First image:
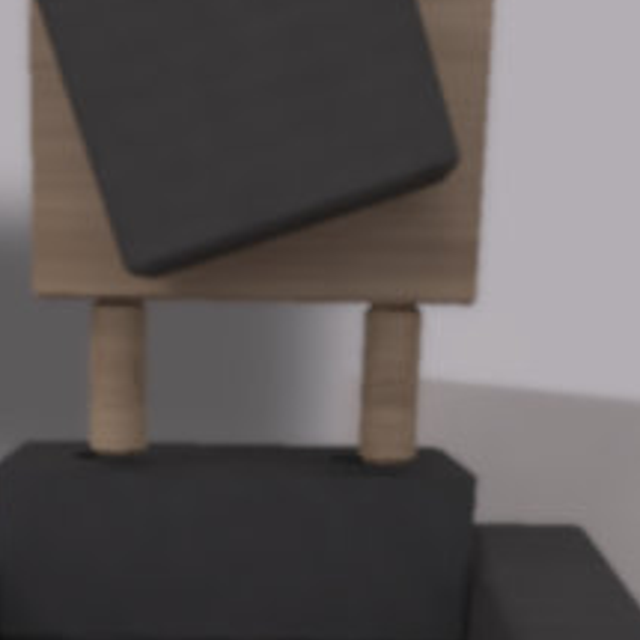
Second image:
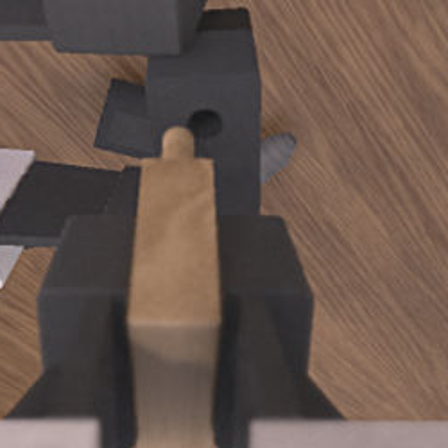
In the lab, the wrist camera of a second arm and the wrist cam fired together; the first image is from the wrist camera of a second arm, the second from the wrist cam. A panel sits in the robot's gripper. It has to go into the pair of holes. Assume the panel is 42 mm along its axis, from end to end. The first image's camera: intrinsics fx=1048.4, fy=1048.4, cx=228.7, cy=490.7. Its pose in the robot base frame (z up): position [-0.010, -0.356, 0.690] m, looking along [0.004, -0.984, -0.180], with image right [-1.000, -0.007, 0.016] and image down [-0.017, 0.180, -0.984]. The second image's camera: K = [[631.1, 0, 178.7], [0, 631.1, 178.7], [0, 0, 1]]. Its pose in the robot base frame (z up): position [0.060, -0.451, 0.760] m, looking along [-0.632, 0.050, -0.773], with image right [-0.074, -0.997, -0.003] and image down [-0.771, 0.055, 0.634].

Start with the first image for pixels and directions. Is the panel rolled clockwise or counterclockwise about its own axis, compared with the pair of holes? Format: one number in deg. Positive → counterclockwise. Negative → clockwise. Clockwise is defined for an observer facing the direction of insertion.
-5
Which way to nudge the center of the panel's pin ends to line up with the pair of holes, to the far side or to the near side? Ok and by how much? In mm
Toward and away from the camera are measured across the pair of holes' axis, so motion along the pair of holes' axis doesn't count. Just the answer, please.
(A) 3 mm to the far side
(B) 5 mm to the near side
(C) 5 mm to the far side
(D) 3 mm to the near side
C
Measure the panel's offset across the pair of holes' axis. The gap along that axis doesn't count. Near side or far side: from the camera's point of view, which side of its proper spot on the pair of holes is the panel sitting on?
Near side
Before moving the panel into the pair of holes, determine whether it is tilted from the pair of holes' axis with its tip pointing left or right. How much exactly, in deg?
0°
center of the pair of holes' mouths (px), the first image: (233, 457)
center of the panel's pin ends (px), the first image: (251, 457)
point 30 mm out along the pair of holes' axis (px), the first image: (239, 112)
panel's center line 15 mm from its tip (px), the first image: (255, 279)
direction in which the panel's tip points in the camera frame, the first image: [-0.02, 0.98, 0.19]
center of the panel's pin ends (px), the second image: (177, 191)
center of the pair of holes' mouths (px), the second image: (208, 179)
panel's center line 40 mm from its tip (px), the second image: (174, 398)
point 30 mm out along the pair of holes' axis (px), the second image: (213, 319)
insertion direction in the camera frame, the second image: [0.01, -0.64, 0.77]
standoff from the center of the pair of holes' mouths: 1 mm
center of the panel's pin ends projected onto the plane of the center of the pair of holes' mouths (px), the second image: (178, 187)
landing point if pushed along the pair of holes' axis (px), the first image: (251, 467)
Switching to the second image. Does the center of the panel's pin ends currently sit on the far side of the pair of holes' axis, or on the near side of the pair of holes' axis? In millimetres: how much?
far side, 2 mm
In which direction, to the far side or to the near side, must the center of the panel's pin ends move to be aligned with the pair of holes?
near side
